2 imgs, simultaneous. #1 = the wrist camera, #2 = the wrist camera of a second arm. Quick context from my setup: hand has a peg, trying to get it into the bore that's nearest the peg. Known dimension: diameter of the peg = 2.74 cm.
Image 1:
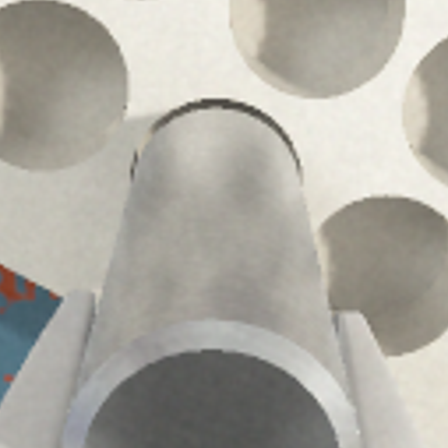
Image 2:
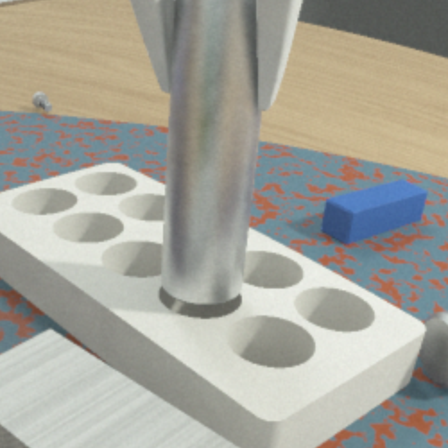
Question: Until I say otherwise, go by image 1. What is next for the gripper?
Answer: It's lined up and straight, so slide it straight in.
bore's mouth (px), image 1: [216, 183]
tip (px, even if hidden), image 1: [216, 187]
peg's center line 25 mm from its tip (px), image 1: [215, 230]
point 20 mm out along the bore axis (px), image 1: [216, 215]
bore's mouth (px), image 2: [200, 295]
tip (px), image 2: [201, 287]
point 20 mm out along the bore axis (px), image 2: [204, 243]
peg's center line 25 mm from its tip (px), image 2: [206, 221]
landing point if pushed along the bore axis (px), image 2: [200, 295]
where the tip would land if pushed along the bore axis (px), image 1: [216, 183]
